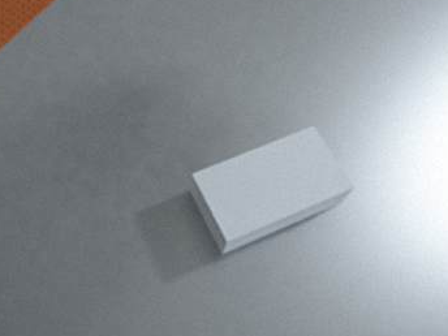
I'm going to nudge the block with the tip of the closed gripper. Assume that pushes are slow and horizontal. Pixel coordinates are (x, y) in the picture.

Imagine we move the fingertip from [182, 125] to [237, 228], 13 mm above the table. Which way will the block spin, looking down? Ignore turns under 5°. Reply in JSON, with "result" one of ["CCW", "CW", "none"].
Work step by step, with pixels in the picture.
In the picture, it goes mostly down.
The center of mass is at [268, 188].
The push's line passes left of the center of mass.
Pushing down, left of the center of mass, turns it counterclockwise.
Answer: {"result": "CCW"}
